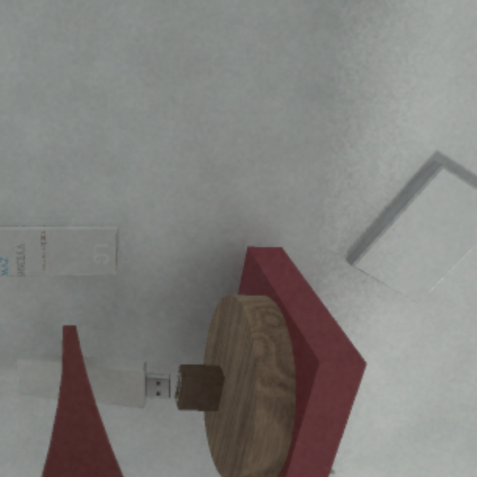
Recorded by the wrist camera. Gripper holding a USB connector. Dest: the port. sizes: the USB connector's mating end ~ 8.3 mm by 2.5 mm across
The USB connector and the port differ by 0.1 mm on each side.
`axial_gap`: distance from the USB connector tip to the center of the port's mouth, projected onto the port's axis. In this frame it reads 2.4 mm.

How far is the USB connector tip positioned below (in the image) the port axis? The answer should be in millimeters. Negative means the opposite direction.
0.1
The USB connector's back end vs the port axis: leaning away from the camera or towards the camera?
Away
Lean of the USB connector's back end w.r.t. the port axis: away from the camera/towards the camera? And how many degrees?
15 degrees away
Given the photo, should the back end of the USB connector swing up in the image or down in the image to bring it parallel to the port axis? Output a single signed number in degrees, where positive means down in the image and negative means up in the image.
4
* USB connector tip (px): [170, 387]
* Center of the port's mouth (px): [178, 387]
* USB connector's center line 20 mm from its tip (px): [102, 380]
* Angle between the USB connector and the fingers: 105 degrees
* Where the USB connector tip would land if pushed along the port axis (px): [178, 387]
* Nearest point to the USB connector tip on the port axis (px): [170, 387]
